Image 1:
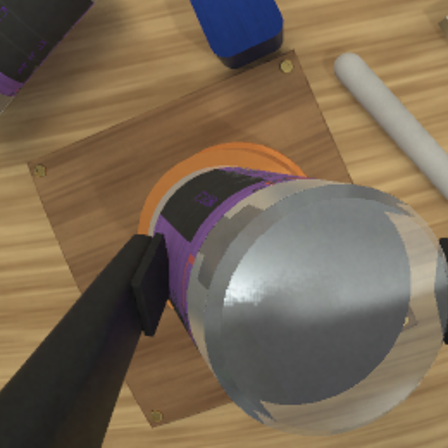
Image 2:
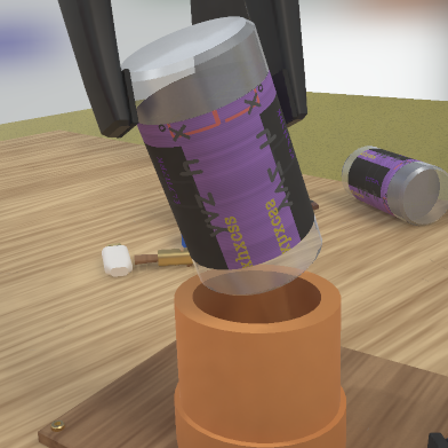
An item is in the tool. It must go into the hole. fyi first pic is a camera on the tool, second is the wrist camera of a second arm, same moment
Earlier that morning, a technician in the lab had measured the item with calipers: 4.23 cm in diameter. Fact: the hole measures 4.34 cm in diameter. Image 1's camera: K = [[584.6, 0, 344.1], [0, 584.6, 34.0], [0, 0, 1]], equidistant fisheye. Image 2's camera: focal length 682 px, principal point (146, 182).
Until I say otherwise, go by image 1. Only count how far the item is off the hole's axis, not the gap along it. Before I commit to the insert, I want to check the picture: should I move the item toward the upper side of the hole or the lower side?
Move it toward the lower side in the picture.
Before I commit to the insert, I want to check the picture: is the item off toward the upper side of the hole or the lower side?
It's off toward the upper side in the picture.
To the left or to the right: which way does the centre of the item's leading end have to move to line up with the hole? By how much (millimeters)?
0.2 mm right
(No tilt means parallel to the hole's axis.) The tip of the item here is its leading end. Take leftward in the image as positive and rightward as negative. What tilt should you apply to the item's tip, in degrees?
-19.5°
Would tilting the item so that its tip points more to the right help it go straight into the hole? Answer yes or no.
yes
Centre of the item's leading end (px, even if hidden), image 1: (224, 241)
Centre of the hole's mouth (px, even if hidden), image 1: (229, 242)
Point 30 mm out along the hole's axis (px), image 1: (218, 263)
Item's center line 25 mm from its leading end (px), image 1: (249, 259)
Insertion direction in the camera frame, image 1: [-0.10, 0.18, 0.98]
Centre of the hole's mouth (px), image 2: (255, 294)
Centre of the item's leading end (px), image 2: (260, 259)
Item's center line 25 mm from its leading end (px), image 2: (237, 195)
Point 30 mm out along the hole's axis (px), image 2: (253, 210)
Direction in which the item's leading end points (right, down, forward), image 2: [0.36, 0.85, 0.38]
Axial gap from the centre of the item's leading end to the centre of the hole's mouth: 13.7 mm
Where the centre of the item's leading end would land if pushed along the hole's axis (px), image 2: (261, 297)
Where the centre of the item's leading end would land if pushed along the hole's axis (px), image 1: (228, 233)
